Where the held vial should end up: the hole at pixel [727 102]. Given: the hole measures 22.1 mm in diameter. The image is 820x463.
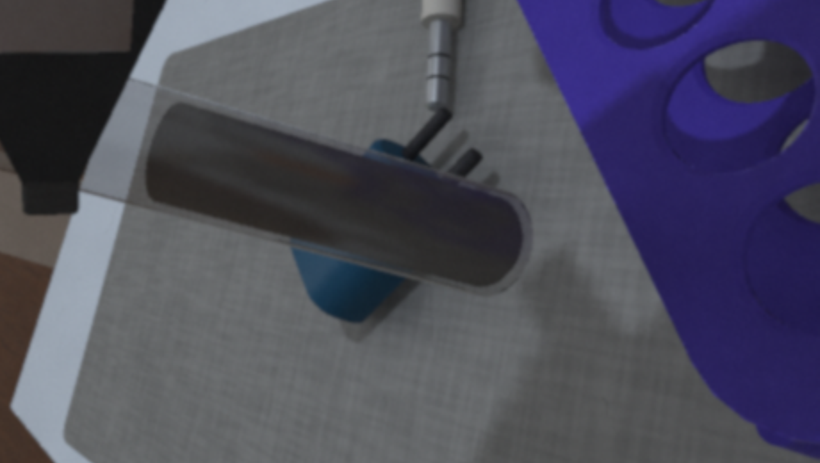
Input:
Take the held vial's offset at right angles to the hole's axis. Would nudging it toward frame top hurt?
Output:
No

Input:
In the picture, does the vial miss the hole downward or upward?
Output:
It misses downward in the picture.

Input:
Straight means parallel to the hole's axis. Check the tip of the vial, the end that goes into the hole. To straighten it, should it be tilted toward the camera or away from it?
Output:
Away from it

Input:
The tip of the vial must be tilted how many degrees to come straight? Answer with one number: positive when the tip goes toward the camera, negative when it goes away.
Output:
-2°

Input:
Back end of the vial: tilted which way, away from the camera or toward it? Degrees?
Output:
Away from the camera, 2°

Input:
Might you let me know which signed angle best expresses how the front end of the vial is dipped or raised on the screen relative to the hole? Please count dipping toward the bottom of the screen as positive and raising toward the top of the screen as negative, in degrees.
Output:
-5°

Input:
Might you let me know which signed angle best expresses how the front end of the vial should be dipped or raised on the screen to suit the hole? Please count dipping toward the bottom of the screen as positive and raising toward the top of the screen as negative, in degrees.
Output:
+5°

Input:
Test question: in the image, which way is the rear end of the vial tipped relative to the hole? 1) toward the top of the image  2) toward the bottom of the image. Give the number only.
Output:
2

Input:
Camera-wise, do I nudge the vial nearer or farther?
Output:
nearer

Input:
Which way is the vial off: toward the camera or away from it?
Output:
Away from the camera, 17 mm.

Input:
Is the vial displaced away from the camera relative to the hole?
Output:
Yes
